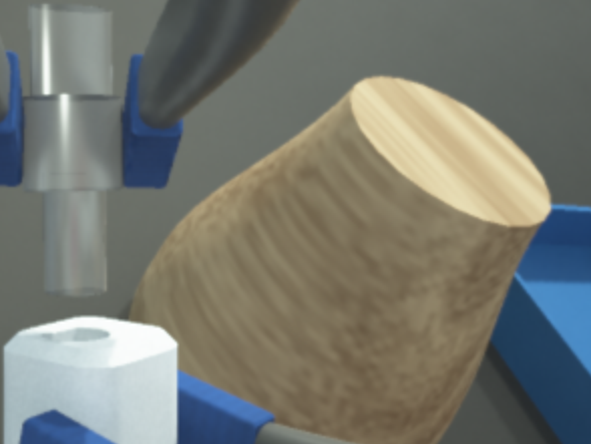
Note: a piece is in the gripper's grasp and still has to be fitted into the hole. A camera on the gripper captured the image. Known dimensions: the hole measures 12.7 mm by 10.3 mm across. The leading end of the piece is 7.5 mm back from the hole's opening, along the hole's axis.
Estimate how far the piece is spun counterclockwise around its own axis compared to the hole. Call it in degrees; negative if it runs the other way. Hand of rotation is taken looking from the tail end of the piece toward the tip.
-22
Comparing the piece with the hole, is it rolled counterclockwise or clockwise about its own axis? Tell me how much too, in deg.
Clockwise, 22°
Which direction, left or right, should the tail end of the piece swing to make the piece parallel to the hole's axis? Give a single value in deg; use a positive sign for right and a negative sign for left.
+1
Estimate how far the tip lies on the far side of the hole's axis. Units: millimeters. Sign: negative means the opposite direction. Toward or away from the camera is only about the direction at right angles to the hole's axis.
0.0
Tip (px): (75, 291)
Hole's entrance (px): (75, 333)
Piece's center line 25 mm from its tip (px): (73, 152)
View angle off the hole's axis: 78°
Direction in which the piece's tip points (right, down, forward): [0.02, 1.00, 0.00]
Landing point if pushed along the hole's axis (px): (75, 333)
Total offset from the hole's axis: 0.1 mm
